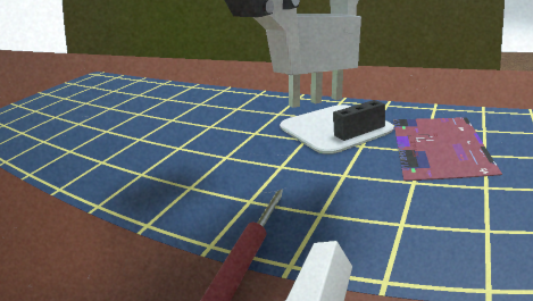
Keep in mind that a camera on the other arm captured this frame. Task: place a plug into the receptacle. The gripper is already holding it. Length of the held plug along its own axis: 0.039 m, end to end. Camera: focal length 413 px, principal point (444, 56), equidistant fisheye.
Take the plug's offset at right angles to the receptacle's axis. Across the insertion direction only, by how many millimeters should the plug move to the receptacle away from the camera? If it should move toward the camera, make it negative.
+72.7 mm
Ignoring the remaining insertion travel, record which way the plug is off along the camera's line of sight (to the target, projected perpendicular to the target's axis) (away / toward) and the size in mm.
Toward, 72.7 mm
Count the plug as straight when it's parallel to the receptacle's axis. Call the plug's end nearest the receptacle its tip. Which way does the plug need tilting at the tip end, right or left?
Right
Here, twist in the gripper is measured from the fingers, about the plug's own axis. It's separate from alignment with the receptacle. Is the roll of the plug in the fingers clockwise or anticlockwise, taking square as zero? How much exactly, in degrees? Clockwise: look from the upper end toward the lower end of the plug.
21° clockwise
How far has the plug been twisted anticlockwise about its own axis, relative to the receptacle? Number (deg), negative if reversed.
3
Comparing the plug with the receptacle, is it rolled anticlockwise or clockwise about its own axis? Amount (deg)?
3° anticlockwise
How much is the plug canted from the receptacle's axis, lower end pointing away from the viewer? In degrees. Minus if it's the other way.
-3
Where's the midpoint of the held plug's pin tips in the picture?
(316, 102)
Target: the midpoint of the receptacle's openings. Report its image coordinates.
(359, 107)
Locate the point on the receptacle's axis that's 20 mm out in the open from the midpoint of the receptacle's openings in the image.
(358, 77)
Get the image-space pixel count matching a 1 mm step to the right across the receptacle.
1.5
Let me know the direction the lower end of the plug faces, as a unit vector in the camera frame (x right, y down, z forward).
[-0.09, 0.98, 0.15]
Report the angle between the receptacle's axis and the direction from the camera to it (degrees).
70
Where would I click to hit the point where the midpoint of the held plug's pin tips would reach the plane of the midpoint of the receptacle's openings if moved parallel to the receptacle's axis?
(320, 161)
